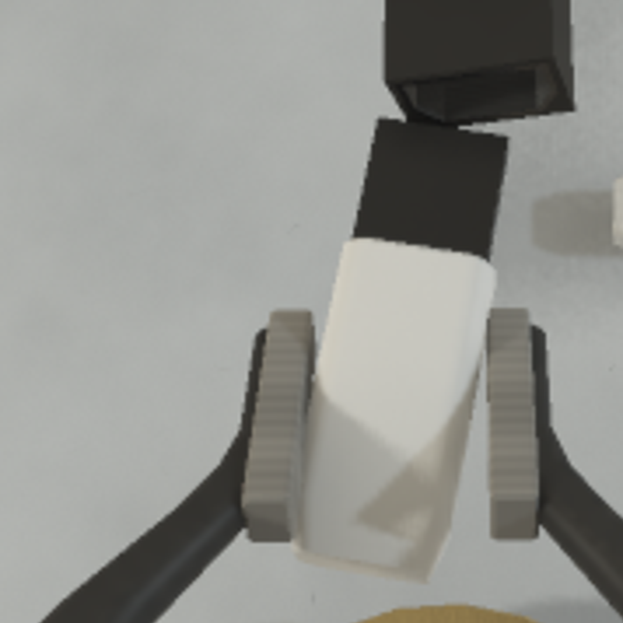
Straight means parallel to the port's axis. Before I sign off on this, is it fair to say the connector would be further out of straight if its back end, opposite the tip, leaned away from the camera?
Yes
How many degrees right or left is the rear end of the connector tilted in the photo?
10° left.
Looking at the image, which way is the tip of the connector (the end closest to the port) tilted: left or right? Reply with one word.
right
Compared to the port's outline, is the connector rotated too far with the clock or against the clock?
with
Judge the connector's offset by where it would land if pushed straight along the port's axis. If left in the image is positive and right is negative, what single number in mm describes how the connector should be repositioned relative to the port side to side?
-4.7 mm
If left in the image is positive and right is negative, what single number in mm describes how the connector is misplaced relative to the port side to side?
+4.7 mm
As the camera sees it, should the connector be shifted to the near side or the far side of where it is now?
the near side
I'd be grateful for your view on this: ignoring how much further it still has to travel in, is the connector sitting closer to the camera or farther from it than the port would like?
farther
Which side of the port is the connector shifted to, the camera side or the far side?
The far side, 8.5 mm.
